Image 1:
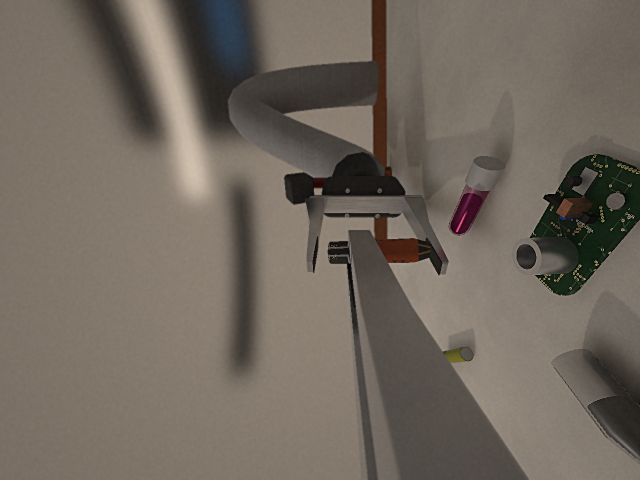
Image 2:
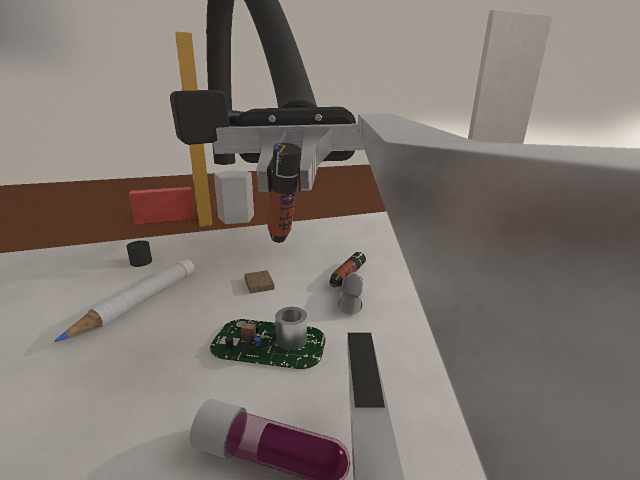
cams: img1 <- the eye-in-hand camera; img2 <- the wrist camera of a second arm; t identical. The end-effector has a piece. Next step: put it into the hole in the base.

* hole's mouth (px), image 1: (525, 256)
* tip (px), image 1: (429, 249)
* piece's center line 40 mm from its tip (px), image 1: (344, 252)
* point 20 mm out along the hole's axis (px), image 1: (483, 258)
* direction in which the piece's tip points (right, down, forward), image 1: [0.96, -0.04, -0.29]
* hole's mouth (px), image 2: (291, 315)
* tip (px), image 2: (278, 238)
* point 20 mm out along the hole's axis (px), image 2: (290, 283)
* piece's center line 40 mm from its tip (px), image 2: (285, 164)
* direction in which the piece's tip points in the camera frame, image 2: [-0.15, 0.78, 0.61]
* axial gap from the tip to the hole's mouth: 45.7 mm
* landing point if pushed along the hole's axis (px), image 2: (280, 316)
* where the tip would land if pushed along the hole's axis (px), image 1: (528, 245)

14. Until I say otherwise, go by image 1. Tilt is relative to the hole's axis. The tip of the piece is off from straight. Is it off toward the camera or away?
toward

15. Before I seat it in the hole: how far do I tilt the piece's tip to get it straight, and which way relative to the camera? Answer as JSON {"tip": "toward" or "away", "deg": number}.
{"tip": "away", "deg": 17}

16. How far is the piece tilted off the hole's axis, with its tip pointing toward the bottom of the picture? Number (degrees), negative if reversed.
1

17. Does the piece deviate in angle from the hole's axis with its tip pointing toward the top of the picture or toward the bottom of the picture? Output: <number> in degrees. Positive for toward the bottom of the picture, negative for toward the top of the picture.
1

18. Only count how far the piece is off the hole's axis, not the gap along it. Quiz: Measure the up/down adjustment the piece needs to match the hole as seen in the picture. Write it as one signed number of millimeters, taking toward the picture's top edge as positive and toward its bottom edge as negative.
-5.0 mm

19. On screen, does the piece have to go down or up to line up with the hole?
Down

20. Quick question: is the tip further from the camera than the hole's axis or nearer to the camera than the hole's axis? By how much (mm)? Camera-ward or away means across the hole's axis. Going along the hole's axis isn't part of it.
nearer, 2.3 mm

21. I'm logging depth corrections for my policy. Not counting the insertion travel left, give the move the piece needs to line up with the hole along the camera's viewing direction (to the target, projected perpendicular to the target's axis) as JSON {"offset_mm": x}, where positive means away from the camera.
{"offset_mm": 2.3}
